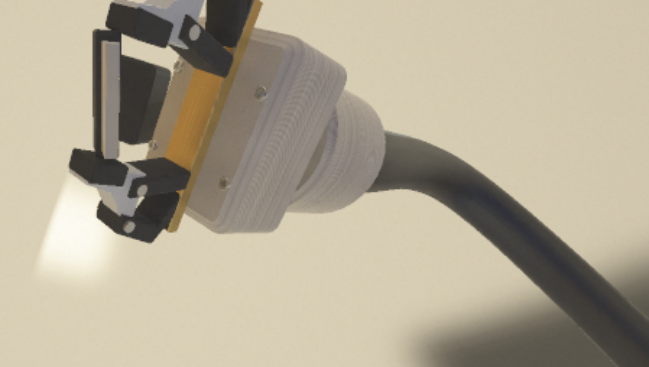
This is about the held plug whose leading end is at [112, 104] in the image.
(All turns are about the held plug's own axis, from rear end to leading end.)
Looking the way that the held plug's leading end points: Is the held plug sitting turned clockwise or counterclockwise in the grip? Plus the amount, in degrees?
16° clockwise
